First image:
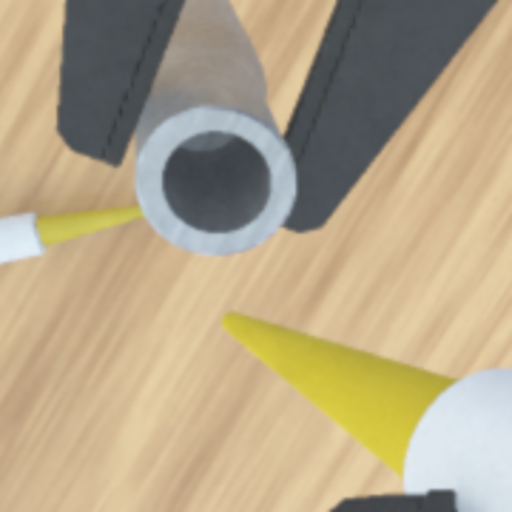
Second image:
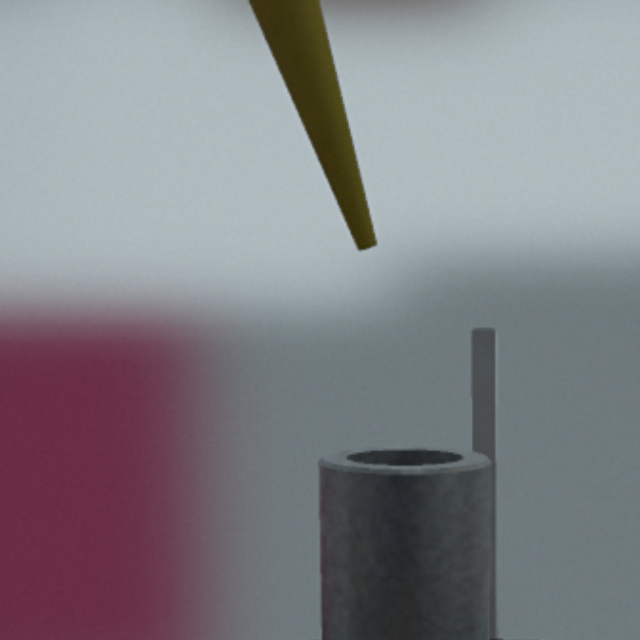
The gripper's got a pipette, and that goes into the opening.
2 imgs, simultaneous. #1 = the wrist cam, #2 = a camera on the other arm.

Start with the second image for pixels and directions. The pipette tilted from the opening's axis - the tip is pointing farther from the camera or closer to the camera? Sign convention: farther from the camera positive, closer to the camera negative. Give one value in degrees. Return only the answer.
10

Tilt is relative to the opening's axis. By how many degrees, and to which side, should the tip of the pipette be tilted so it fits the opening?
18° to the left

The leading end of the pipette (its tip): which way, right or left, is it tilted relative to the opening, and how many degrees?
Right, 18°

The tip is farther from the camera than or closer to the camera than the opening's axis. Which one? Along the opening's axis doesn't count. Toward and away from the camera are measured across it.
Farther

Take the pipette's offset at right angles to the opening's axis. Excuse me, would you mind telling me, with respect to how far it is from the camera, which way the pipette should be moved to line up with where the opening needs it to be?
Nearer the camera

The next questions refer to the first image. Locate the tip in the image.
(231, 321)

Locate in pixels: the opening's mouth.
(217, 182)

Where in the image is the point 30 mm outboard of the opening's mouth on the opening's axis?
(234, 255)

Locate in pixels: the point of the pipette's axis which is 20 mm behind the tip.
(328, 373)

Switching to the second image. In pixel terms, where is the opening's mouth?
(405, 457)

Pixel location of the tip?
(367, 247)

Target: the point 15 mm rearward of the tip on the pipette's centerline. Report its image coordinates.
(315, 92)

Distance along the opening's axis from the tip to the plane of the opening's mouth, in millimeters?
19.7 mm

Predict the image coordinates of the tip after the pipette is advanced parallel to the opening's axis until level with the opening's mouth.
(369, 445)

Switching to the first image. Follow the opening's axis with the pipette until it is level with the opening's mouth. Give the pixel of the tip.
(220, 267)
